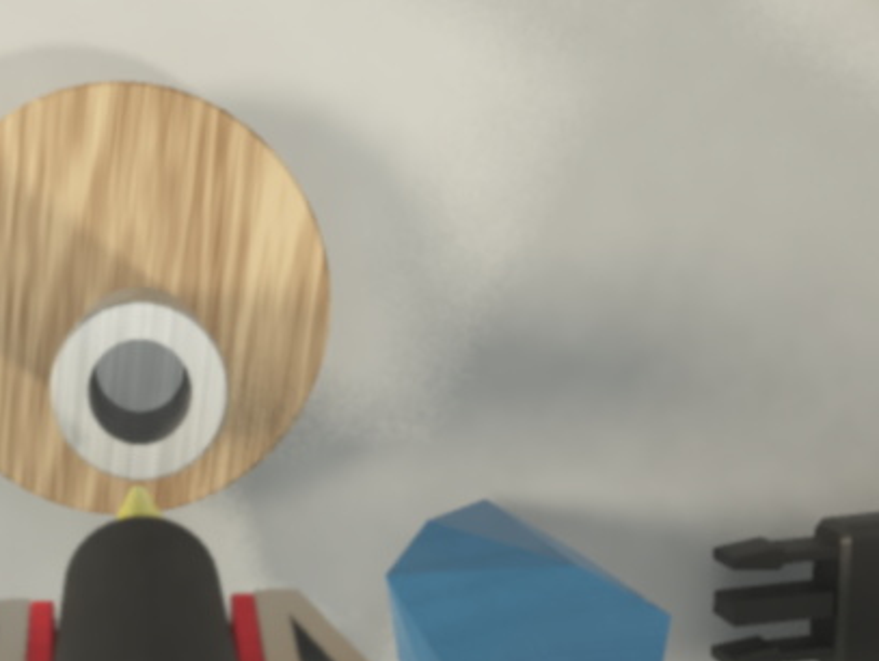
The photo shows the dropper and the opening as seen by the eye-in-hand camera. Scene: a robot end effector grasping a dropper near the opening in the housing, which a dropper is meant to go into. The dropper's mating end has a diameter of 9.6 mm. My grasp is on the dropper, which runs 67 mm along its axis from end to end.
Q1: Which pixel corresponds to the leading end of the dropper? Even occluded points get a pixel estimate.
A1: (138, 493)

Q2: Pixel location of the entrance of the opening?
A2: (139, 392)

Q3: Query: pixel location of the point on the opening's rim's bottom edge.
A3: (140, 445)

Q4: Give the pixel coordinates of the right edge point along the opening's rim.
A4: (192, 392)

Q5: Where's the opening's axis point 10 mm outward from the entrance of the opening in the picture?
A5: (139, 403)

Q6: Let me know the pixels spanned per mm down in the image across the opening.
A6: 8.7

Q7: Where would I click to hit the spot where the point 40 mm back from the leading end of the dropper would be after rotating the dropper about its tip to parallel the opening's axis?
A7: (137, 584)

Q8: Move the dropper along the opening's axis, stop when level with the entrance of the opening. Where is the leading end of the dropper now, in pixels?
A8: (138, 478)

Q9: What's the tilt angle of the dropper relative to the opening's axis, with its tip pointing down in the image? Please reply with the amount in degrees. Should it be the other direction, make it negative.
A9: -5

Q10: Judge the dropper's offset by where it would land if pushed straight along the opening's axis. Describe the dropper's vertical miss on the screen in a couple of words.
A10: Too far down
